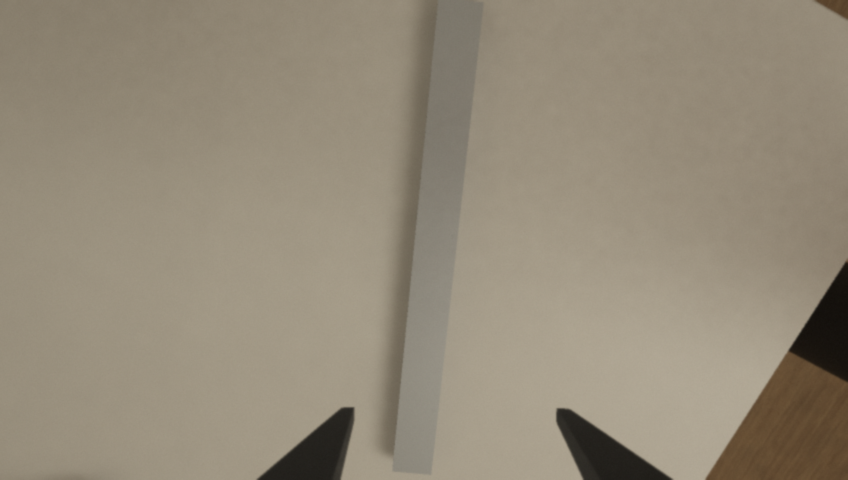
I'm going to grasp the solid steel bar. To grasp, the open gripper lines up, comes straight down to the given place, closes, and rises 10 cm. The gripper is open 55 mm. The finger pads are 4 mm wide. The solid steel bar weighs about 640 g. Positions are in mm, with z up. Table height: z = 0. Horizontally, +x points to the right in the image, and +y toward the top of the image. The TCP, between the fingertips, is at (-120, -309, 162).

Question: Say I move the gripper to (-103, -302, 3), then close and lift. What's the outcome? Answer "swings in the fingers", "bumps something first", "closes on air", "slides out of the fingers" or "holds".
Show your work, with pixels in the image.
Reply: Open fingertips: (418, 265) and (513, 265)
Their height above the table: 3 mm
Way in: a finger hits the solid steel bar at (418, 272).
Answer: bumps something first
